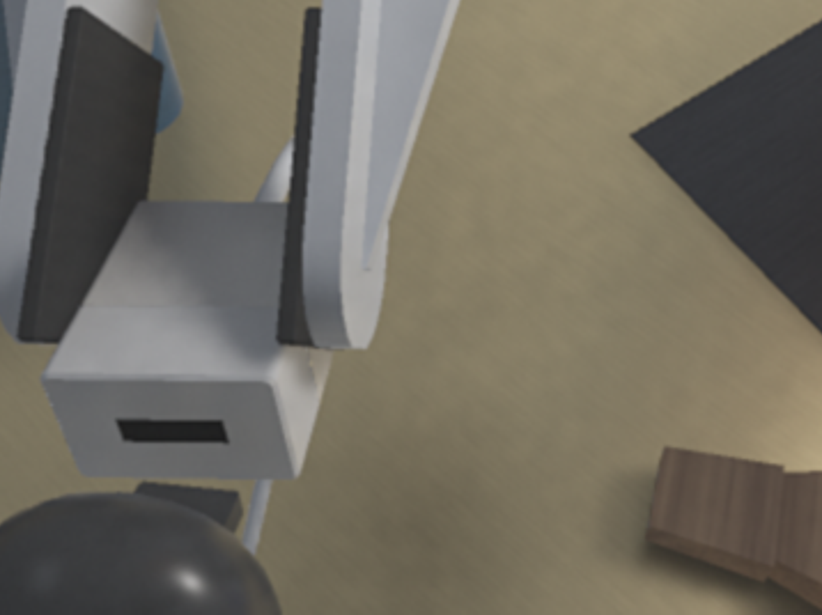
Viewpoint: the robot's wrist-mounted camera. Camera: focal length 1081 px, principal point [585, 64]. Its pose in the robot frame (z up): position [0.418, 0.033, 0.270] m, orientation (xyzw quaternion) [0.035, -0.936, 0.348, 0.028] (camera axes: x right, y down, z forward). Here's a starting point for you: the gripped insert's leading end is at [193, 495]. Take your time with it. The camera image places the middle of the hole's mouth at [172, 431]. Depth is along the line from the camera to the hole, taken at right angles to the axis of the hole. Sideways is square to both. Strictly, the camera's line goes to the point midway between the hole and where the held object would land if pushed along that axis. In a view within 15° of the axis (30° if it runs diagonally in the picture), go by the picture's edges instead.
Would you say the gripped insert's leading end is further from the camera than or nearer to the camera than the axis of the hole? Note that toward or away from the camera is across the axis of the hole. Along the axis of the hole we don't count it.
nearer
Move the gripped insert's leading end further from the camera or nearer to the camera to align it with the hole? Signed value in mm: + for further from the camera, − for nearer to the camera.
1.8
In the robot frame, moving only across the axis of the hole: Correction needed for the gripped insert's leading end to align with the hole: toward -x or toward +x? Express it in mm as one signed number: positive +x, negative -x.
4.3
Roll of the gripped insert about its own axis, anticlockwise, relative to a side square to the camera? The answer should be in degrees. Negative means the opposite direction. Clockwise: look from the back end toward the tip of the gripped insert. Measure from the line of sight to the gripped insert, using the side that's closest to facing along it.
28
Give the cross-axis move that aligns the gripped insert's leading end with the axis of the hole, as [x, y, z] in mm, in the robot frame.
[4.3, 0.1, -0.4]
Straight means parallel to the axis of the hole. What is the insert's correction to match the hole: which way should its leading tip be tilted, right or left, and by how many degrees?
Left, 7 degrees
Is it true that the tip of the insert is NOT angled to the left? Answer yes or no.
yes
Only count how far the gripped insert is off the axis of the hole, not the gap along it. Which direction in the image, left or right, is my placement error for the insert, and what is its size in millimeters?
Right, 3.9 mm
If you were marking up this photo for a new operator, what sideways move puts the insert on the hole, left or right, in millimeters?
Left, 3.9 mm
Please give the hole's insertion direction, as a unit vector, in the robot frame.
[0.00, -0.96, -0.27]
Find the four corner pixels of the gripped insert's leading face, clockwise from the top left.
[142, 480], [238, 490], [243, 509], [148, 499]
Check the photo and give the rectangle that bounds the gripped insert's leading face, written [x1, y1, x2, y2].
[142, 480, 243, 509]
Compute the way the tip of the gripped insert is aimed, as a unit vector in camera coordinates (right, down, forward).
[0.12, -0.49, 0.86]
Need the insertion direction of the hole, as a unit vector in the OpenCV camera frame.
[0.02, -0.55, 0.83]
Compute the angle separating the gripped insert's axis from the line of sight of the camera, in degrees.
57°
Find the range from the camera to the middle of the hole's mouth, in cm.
12.0 cm
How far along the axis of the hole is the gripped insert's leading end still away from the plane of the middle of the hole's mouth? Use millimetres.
7.1 mm
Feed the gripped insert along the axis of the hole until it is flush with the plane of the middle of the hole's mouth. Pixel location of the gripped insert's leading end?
[216, 431]
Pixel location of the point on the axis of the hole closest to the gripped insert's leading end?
[146, 494]
